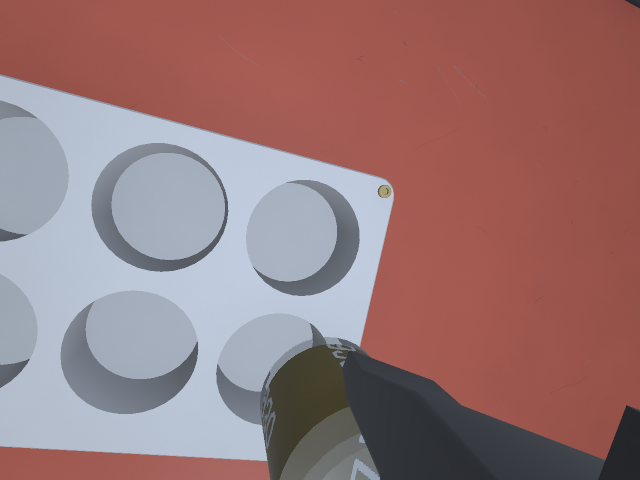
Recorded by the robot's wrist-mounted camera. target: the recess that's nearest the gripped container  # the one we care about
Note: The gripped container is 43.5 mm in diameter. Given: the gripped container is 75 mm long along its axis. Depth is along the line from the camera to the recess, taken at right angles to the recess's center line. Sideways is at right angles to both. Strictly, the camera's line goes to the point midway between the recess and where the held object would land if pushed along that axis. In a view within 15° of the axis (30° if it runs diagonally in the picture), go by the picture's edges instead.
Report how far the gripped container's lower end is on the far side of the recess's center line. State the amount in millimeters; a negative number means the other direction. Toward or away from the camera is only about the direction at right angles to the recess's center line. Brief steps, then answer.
Leading end at (322, 396), recess at (275, 369)
Gap along the axis ≈ 26.6 mm
Pushed straight in, it lands at (304, 366)
Its miss has a component of 11.4 px farther from the camera
Scale that way ≈ 2.29 px/mm
Offset = 11.4 / 2.29 = 5.0 mm
Final answer: +5.0

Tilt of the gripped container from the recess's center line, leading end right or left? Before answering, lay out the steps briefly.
Leading end at (322, 396)
30 mm back along its center line: (345, 444)
If it were straight, that would be at (350, 445)
The difference has a component of 3.9 px left
At about 3.64 px/mm, that's 3.9 / 3.64 = 1.1 mm
Its back end leans asin(1.1 / 30) = 2° that way, so its leading end points right
Final answer: Right

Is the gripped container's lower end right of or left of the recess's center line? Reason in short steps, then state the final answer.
Leading end at (322, 396), recess at (275, 369)
Gap along the axis ≈ 26.6 mm
Pushed straight in, it lands at (304, 366)
Its miss has a component of 27.7 px right
Scale that way ≈ 2.5 px/mm
Offset = 27.7 / 2.5 = 11.1 mm
Final answer: Right

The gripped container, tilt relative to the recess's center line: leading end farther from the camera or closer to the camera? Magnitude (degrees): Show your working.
If it were straight, the gripped container would be seen about 30° from end-on
It's seen about 28° from end-on
Its back end leans 30 - 28 = 2° closer to the camera, so its leading end points farther from the camera
Final answer: Farther, 2°
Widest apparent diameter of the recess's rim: 119 px
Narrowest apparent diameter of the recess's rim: 107 px
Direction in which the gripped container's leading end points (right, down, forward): [-0.21, -0.07, 0.97]
